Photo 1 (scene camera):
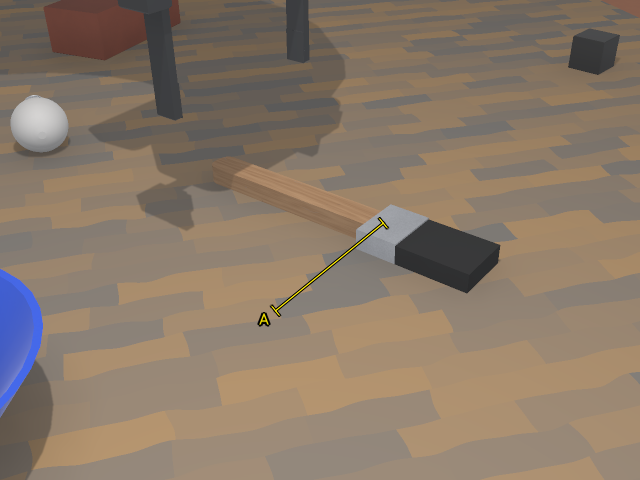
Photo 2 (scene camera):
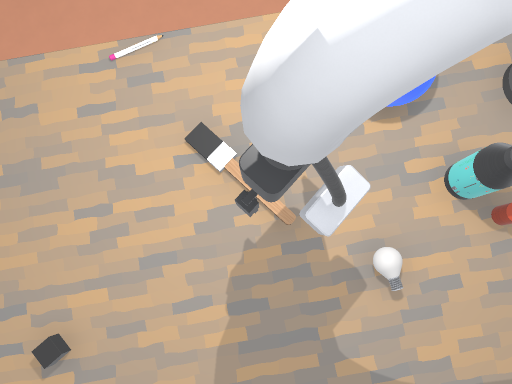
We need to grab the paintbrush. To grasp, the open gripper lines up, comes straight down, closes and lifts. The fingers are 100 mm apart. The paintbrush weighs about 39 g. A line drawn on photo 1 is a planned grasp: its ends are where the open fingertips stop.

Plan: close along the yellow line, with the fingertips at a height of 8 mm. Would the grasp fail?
Yes.
